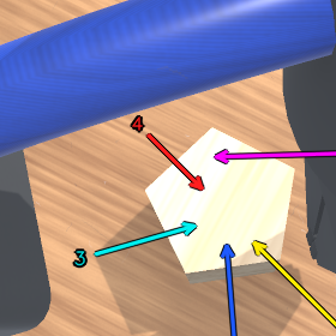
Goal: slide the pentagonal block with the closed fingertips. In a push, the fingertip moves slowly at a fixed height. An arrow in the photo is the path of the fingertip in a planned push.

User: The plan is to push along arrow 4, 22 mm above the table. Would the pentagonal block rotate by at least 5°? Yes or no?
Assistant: No
